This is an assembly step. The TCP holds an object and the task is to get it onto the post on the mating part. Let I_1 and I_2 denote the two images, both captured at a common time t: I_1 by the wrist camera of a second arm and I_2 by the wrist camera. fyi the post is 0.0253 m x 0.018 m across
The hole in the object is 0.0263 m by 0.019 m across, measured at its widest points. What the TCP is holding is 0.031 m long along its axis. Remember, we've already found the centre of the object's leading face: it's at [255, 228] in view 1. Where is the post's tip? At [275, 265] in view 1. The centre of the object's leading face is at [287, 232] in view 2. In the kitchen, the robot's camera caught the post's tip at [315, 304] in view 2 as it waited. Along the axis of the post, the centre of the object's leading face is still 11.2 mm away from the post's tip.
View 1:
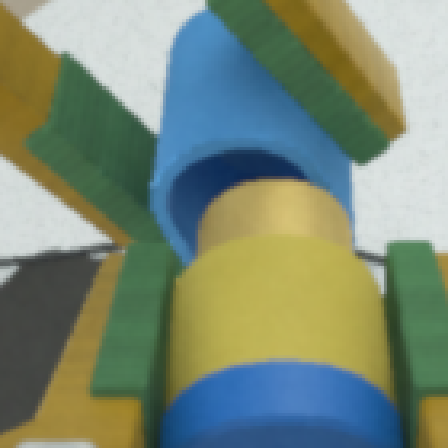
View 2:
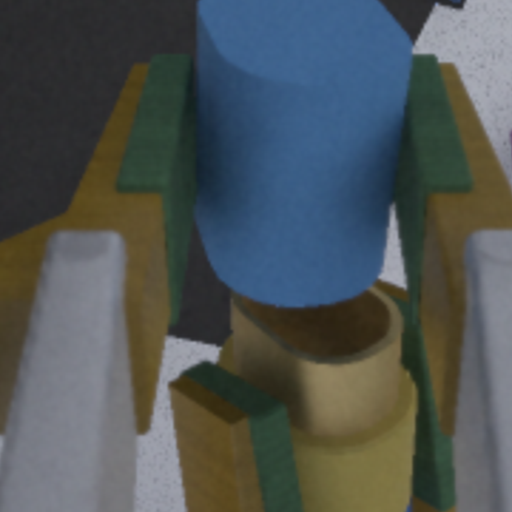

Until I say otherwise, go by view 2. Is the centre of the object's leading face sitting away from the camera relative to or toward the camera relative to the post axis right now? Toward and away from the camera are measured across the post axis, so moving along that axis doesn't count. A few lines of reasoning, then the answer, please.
View 2: leading end at [287, 232], post at [315, 304]
View 1: leading end at [255, 228], post at [275, 265]
Let g be the gap along the axis, d the offset away from view 2's camera, and s the offset to the right in view 2
s ≈ -3.8 mm
In view 2 it looks 9.3 mm out along the axis: 0.79 g + 0.62 d + 0.01 s = 9.3
In view 1 it looks 4.9 mm out along the axis: 0.65 g - 0.6 d + 0.47 s = 4.9
Solving: g = 11.1 mm, d = 0.9 mm
Answer: Away
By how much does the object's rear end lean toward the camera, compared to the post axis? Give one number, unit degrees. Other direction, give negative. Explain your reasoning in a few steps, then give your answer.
Leading end at [287, 232]
30 mm back along its center line: [302, 28]
If it were straight, that would be at [285, 24]
The difference has a component of 3.9 px toward the camera
At about 3.3 px/mm, that's 3.9 / 3.3 = 1.2 mm
Its rear end leans asin(1.2 / 30) = 2° that way, so its leading end points away from the camera
Answer: 2
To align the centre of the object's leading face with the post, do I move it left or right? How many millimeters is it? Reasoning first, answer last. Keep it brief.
Leading end at [287, 232], post at [315, 304]
Gap along the axis ≈ 11.2 mm
Pushed straight on, it lands at [287, 300]
Its miss has a component of 27.7 px left
Scale that way ≈ 7.28 px/mm
Offset = 27.7 / 7.28 = 3.8 mm
Answer: Right, 3.8 mm
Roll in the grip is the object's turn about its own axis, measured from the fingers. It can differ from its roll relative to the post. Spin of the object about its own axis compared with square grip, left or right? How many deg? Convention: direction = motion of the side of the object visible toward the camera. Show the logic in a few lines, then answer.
Across its leading end, its midline runs from [202, 242] to [368, 223]
Square in the fingers, that would run from [200, 228] to [372, 237]
So it's rolled about 16° right
Answer: Right, 16°
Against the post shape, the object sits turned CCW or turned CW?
CW
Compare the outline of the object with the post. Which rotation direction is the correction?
Counterclockwise
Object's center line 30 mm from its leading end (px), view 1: [259, 89]
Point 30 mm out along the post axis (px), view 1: [271, 125]
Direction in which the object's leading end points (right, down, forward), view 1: [-0.02, 0.73, -0.68]
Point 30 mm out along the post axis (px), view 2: [316, 110]
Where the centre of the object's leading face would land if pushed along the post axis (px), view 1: [255, 285]
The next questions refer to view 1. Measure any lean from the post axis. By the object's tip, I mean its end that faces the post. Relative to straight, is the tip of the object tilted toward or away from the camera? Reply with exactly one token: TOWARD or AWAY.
AWAY
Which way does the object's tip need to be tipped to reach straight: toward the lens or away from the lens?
Toward the lens, by 4°.
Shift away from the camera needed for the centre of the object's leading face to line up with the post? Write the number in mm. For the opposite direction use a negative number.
-3.1
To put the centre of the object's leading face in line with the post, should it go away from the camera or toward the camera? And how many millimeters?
Toward, 3.1 mm
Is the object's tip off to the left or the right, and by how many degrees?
The left, 2°
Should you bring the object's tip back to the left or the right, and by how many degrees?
The right, 2°
